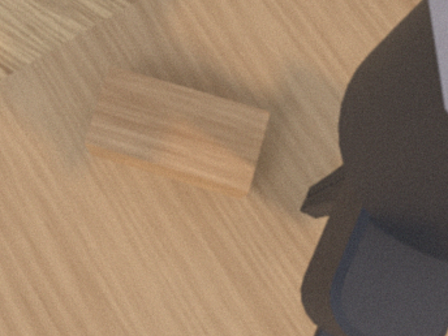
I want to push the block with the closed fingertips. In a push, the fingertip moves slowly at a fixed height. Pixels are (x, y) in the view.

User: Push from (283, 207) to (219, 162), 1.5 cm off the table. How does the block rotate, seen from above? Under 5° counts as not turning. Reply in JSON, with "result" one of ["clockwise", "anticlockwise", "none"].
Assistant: {"result": "none"}
